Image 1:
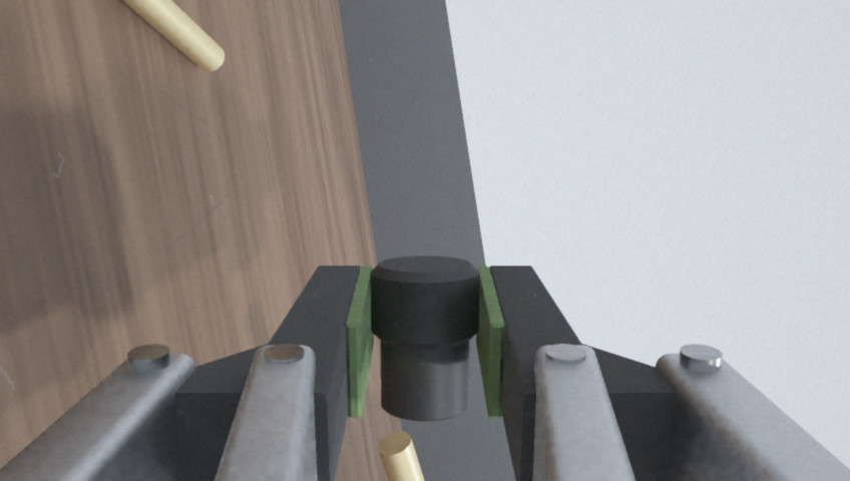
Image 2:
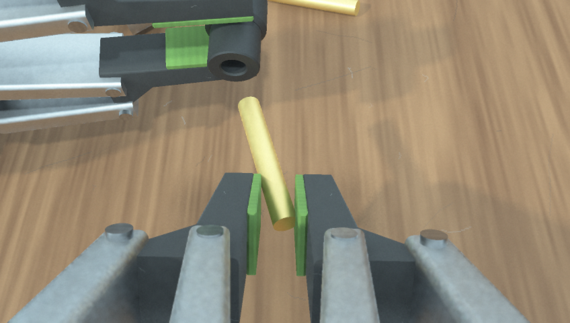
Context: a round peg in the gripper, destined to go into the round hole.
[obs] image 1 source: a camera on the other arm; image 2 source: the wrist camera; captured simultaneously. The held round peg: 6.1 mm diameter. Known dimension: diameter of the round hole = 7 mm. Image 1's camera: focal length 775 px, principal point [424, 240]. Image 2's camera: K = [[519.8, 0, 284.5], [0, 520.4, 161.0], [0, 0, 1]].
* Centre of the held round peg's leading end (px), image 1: [394, 443]
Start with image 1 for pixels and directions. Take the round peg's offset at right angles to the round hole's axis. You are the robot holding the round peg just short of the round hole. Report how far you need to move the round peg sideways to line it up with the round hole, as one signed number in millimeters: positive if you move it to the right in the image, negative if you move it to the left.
+5.3 mm
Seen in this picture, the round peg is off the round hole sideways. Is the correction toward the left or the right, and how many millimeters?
Toward the right, 5.3 mm
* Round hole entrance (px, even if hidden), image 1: [425, 405]
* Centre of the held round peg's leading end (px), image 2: [248, 104]
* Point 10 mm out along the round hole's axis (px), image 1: [425, 462]
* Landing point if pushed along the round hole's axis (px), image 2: [249, 79]
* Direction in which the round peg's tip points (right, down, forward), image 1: [-0.24, -0.88, -0.41]
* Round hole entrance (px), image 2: [233, 68]
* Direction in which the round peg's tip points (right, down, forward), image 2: [-0.26, -0.77, 0.59]
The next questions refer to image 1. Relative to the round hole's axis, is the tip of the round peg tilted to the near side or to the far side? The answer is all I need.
Near side
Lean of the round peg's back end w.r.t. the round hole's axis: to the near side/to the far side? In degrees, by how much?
Far side, 16°
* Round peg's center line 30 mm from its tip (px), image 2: [275, 190]
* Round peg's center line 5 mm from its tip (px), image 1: [401, 465]
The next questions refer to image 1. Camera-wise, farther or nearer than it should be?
Farther
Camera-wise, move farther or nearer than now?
Nearer
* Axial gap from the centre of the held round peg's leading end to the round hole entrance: 8.4 mm
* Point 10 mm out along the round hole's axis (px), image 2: [231, 99]
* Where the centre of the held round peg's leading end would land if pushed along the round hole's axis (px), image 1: [393, 396]
